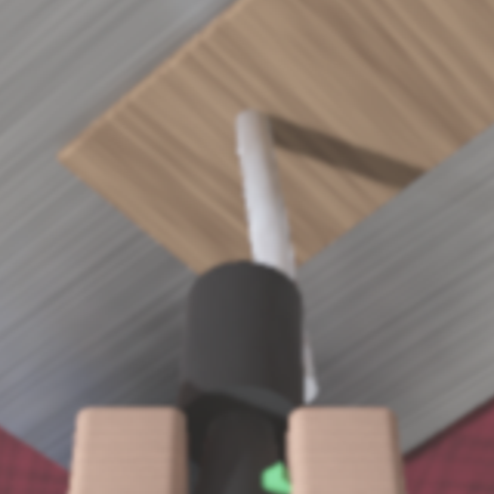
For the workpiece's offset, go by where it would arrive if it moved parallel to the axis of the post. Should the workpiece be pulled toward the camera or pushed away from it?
pushed
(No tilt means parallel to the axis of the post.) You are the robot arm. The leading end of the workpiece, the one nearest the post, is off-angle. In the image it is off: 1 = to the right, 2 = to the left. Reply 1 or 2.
1
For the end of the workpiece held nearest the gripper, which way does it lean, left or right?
left
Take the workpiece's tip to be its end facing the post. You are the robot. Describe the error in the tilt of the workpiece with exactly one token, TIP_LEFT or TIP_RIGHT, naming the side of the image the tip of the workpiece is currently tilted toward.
TIP_RIGHT
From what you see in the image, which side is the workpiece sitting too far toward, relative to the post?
The left
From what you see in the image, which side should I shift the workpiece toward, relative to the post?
The right
